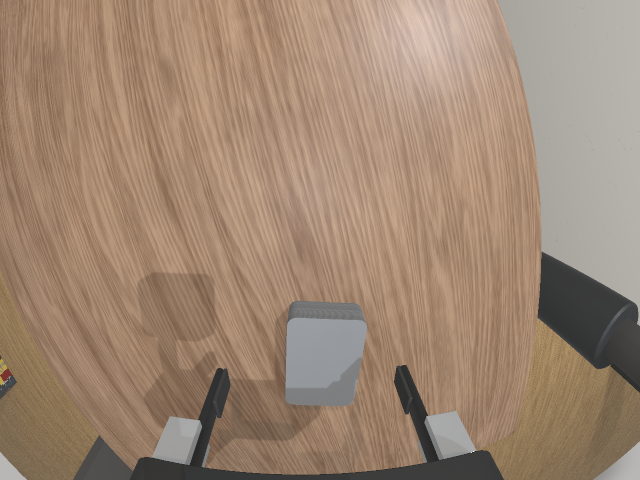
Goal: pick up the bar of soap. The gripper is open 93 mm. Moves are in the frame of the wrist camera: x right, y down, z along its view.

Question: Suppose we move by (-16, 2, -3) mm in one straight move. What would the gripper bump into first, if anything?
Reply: Nothing

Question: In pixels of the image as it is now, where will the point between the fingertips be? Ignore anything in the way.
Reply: (282, 383)

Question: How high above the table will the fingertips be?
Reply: 60 mm

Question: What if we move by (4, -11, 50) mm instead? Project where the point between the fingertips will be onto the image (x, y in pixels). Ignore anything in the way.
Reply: (319, 333)

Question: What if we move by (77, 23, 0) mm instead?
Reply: (440, 404)

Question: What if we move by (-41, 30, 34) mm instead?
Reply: (254, 393)

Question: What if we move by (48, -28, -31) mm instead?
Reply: (418, 347)
